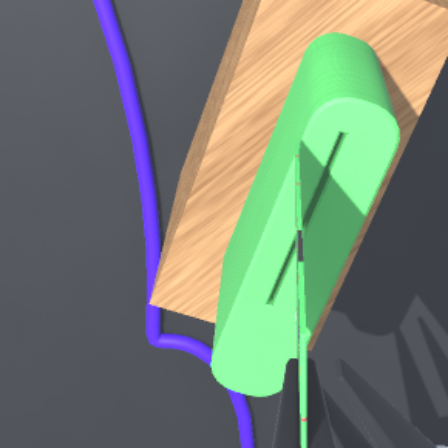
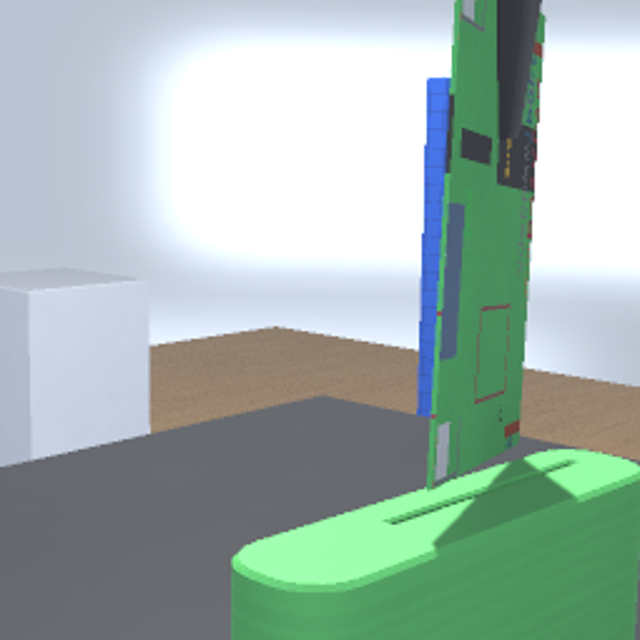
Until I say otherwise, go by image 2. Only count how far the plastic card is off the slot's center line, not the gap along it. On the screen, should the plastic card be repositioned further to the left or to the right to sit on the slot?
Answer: It should be repositioned further to the right.

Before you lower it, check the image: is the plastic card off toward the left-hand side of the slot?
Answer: Yes

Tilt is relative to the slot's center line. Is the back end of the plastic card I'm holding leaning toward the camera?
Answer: No.
